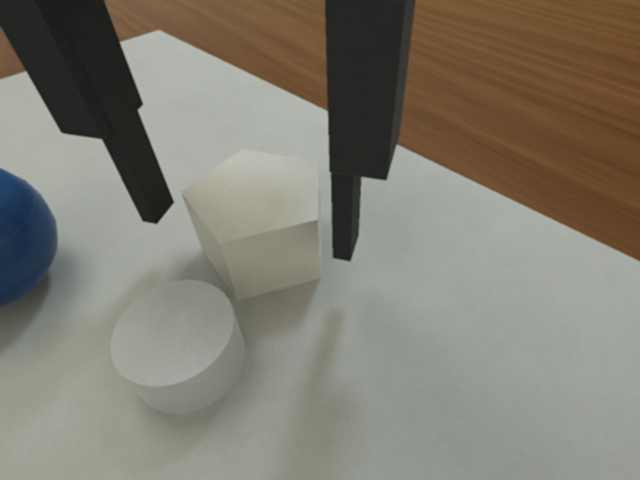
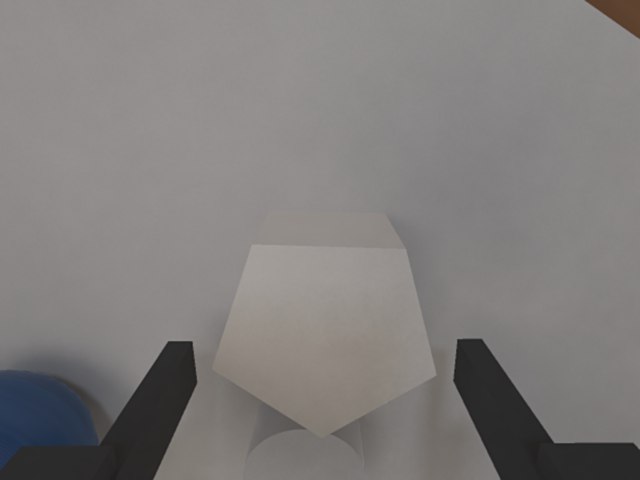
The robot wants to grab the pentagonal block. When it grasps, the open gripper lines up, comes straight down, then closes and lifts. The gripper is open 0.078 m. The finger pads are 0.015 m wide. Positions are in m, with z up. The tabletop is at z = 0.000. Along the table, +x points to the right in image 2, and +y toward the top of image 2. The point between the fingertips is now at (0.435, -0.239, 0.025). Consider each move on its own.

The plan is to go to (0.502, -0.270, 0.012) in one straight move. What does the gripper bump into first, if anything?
The pentagonal block

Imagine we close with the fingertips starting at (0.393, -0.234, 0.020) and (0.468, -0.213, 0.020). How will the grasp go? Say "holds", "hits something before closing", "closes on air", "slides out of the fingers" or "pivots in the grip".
holds

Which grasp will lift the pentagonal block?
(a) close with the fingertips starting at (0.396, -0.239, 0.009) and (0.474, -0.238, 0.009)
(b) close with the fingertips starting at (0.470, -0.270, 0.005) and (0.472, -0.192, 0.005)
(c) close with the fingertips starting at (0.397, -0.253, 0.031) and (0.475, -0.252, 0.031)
(a)
